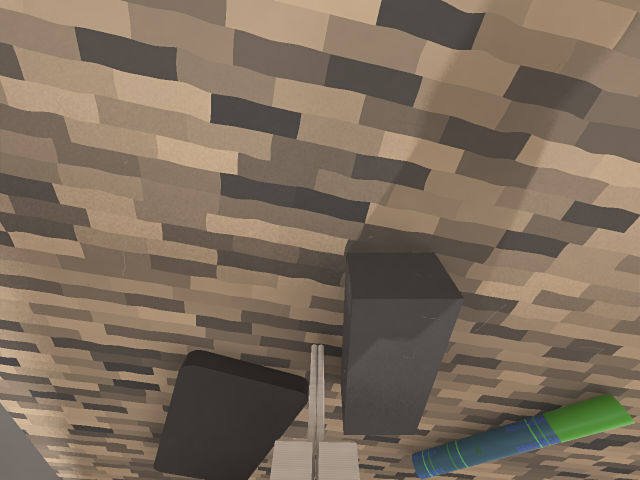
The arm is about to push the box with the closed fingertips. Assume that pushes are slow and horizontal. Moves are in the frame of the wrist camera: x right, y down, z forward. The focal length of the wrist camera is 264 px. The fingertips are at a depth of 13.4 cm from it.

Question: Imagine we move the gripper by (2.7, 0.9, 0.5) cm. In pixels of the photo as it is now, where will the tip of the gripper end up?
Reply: (370, 367)

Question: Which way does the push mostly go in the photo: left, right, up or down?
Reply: right

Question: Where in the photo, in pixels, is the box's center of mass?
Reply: (384, 353)

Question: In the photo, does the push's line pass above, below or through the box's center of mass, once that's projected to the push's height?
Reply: Below it

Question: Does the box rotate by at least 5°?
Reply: Yes.

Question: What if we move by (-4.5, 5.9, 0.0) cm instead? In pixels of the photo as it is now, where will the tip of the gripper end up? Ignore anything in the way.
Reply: (229, 470)

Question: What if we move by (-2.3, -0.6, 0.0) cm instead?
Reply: (271, 341)

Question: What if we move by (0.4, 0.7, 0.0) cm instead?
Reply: (326, 367)
